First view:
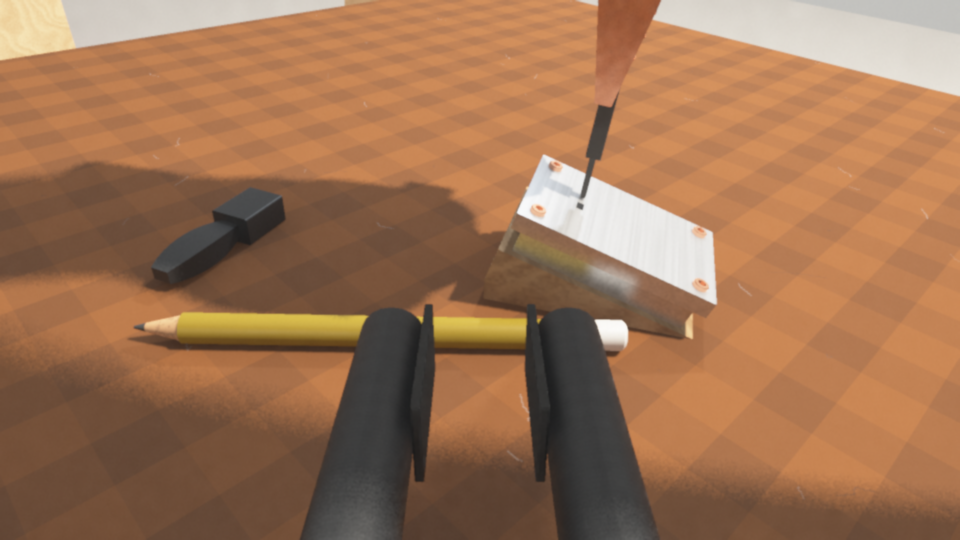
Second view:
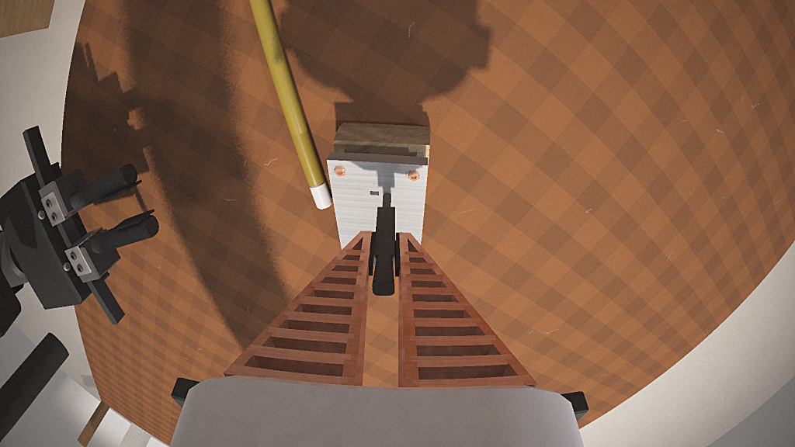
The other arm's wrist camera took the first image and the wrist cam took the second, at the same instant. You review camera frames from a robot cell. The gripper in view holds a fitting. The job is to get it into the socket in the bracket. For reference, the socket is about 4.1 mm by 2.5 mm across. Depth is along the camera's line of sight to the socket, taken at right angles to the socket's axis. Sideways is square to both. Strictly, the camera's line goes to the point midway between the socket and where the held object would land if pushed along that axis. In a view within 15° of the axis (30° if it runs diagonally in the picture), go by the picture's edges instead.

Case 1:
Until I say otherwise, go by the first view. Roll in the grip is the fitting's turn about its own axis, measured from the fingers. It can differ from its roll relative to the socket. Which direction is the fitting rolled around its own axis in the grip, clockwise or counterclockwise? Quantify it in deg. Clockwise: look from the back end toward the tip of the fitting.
Can't tell exactly from this view: probably between 8° clockwise and 22° counterclockwise. A closer look or another angle would help.
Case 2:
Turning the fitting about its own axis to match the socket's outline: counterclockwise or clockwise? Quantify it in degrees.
Hard to tell from this view: probably between 24° clockwise and 5° counterclockwise. A closer look or another angle would help.
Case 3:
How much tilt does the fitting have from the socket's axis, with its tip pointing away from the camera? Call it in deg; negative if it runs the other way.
-4
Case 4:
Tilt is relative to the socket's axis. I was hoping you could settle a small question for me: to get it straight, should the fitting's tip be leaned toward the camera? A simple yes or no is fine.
No
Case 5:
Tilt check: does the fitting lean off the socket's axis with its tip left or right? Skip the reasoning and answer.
Right
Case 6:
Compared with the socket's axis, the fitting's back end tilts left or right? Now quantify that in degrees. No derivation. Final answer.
Left, 13°
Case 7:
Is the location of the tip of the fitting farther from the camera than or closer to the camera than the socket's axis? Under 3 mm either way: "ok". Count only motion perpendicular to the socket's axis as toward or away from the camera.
Farther
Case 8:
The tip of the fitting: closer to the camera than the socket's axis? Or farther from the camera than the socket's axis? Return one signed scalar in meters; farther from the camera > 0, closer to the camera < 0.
0.0058
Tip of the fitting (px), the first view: (582, 196)
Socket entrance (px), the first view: (580, 206)
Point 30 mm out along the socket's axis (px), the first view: (623, 126)
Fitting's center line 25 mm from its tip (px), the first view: (601, 123)
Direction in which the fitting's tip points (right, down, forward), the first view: [-0.16, 0.85, 0.51]
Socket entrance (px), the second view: (374, 193)
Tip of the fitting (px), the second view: (387, 194)
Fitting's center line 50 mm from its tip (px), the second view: (384, 269)
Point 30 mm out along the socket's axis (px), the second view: (363, 243)
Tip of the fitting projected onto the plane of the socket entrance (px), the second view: (387, 193)
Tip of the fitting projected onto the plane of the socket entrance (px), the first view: (582, 197)
